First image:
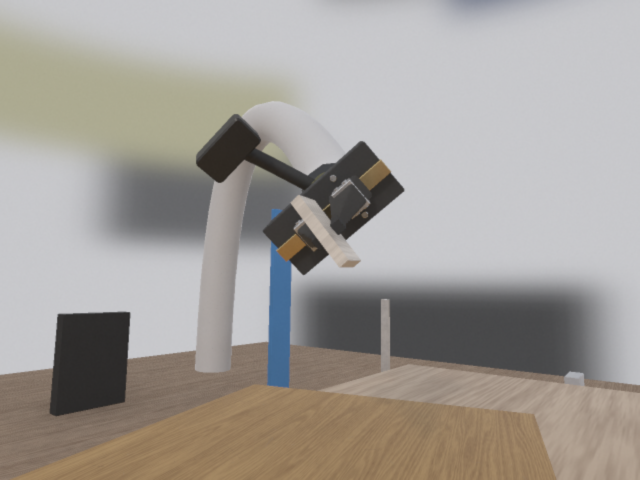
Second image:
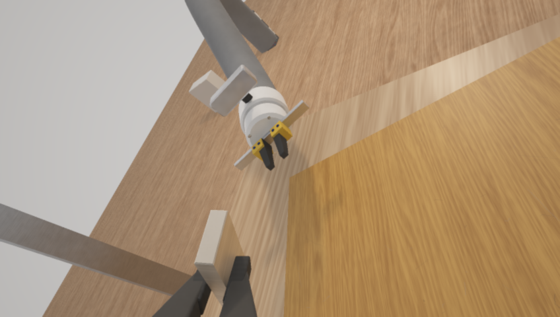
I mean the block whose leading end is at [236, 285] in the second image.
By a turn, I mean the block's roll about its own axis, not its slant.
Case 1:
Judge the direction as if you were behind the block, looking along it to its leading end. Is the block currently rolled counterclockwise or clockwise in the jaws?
clockwise
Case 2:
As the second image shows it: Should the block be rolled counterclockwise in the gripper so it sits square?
yes
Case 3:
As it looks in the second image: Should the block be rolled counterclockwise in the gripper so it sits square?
yes
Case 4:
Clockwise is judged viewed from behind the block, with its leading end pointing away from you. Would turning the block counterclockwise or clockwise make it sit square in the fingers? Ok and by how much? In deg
5° counterclockwise
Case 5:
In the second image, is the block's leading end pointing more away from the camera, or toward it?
away
